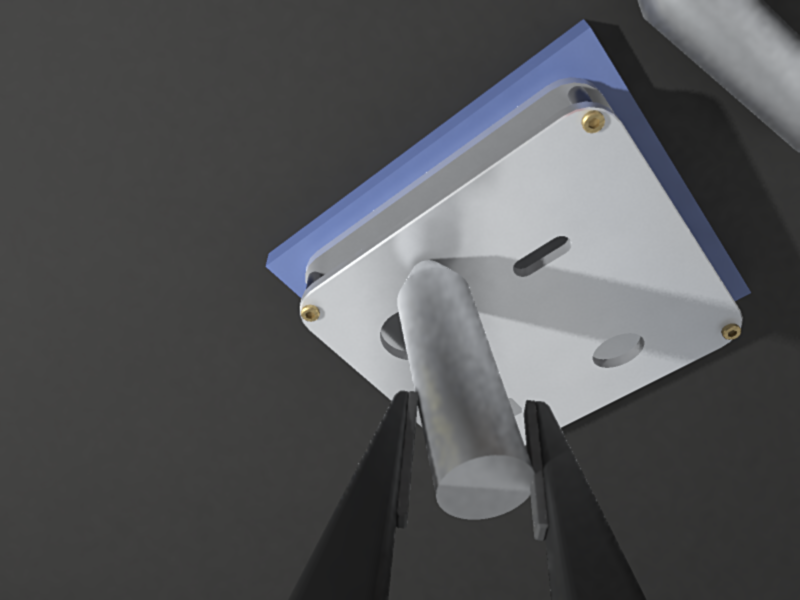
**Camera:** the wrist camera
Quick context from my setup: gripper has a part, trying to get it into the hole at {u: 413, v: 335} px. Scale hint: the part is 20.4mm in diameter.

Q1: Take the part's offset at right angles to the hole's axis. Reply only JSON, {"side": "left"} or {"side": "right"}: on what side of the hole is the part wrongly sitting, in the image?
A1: {"side": "right"}

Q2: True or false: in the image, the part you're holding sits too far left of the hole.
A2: False

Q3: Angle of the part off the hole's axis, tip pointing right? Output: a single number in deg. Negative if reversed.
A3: -6

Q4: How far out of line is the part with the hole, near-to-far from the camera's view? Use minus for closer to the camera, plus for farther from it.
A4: -24.3 mm

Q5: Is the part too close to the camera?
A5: Yes.
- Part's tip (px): x=427, y=273
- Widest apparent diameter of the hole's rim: 68 px
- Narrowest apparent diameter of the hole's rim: 51 px
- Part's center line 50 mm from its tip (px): x=461, y=397
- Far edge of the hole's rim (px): x=415, y=360
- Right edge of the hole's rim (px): x=447, y=333
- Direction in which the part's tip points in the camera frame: [-0.13, -0.60, 0.79]
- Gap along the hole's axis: 1.5 mm
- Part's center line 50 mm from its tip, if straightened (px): x=437, y=398
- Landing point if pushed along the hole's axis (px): x=426, y=270
